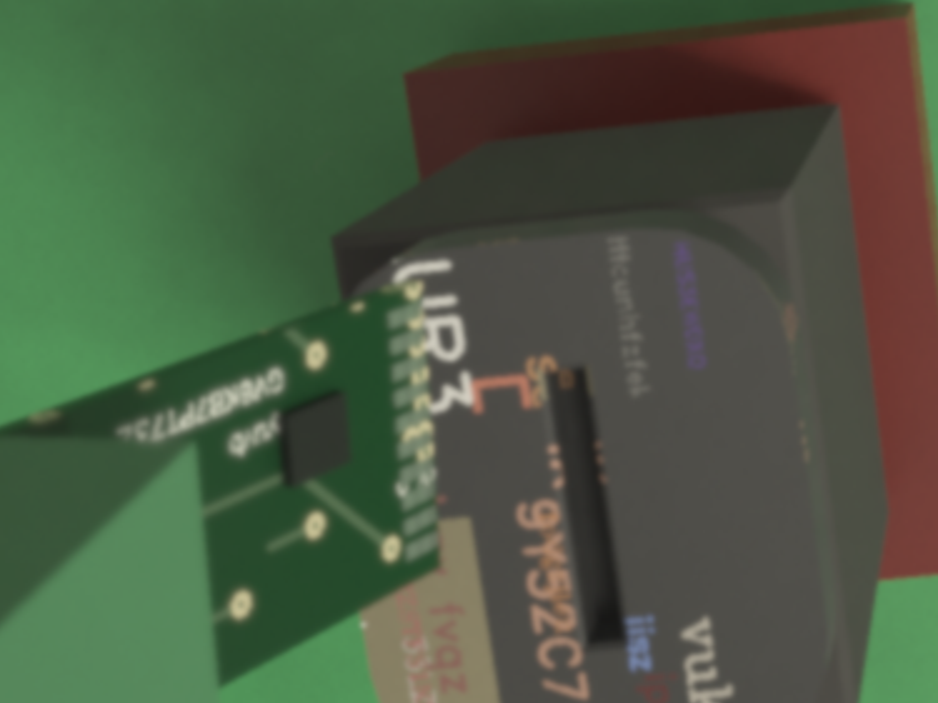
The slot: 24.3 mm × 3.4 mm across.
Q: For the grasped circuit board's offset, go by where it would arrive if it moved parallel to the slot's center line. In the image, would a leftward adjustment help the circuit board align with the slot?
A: No
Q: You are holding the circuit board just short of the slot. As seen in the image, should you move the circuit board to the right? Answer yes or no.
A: Yes
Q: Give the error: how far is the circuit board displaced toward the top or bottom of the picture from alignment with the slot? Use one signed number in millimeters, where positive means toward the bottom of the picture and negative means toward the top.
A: -13 mm
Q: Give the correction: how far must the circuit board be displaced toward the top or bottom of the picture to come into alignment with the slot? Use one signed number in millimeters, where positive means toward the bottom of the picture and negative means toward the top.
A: +13 mm
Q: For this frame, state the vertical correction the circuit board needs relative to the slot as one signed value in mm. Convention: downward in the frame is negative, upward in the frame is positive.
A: -13 mm
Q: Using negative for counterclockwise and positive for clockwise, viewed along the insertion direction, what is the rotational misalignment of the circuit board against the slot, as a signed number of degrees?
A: +7°
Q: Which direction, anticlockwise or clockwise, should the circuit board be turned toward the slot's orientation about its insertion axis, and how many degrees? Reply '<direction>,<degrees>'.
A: anticlockwise,7
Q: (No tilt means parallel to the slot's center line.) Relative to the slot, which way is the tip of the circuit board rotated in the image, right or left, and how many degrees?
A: Right, 25 degrees
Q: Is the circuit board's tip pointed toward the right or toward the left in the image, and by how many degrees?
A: Toward the right, 25°
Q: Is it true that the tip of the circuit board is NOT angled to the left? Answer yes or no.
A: yes
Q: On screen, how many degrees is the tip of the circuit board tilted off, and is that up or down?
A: 4°, up
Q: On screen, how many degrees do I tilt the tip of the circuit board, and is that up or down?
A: 4°, down
